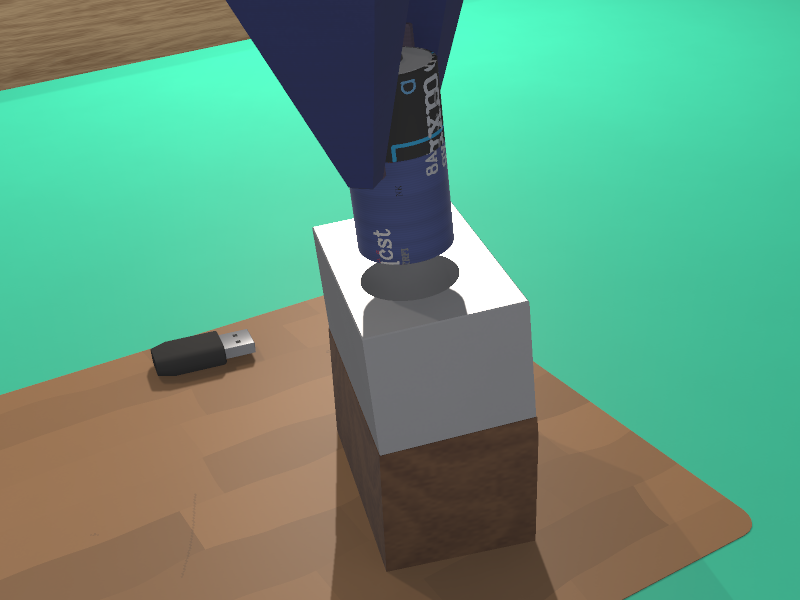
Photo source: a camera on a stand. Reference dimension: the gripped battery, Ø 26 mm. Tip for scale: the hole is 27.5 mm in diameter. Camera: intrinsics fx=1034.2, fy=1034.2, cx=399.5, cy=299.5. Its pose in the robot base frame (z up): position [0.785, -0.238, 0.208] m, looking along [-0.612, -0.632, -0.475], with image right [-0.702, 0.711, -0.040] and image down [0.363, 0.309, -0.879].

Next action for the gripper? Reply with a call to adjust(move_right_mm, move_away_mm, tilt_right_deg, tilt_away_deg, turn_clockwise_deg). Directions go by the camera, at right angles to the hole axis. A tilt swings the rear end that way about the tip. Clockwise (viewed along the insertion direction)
adjust(-0.1, 0.5, 0, 0, 0)

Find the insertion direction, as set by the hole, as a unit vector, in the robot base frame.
[-0.06, 0.04, -1.00]

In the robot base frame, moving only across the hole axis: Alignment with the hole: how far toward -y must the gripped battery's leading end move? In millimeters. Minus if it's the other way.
0.4

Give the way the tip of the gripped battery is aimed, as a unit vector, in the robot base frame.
[-0.06, 0.04, -1.00]

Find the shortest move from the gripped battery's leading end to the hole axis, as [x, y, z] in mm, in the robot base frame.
[-0.3, -0.4, 0.0]

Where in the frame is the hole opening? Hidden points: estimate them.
(409, 276)

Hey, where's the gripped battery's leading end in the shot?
(406, 243)

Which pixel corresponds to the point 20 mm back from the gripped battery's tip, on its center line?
(398, 174)

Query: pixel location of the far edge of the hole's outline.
(407, 253)

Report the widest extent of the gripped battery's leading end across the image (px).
96

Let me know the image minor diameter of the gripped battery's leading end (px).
42

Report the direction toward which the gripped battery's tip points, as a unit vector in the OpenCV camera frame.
[0.11, 0.87, 0.49]

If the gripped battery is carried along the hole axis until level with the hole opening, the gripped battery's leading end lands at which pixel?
(410, 276)

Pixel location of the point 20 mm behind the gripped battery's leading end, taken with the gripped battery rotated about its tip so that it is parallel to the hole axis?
(397, 174)

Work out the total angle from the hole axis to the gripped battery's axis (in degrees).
0.2
